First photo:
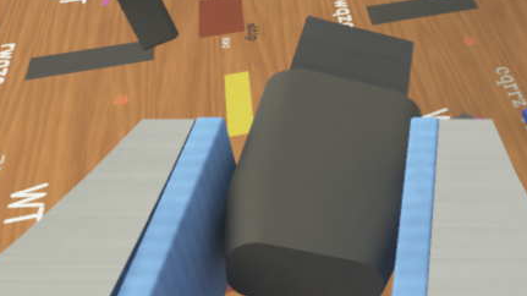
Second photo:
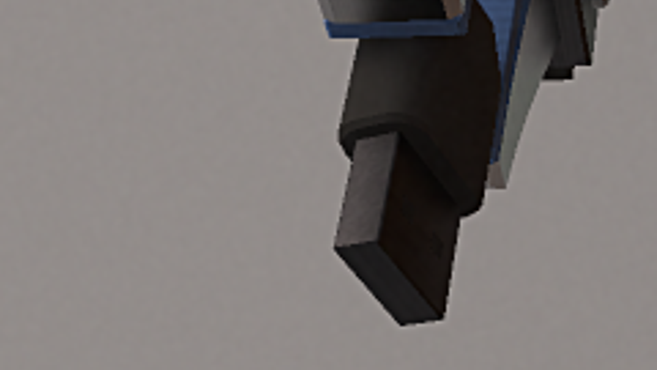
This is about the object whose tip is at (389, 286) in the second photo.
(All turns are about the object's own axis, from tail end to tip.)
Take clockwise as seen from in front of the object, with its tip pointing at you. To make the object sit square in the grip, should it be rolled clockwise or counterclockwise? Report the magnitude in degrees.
clockwise, 17°
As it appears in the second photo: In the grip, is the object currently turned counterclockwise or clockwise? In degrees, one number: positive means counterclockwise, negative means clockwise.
17
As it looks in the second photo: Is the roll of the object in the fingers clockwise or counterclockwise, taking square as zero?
counterclockwise
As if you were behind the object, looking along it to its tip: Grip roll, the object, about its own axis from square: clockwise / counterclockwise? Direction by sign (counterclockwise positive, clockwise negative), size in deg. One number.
-17
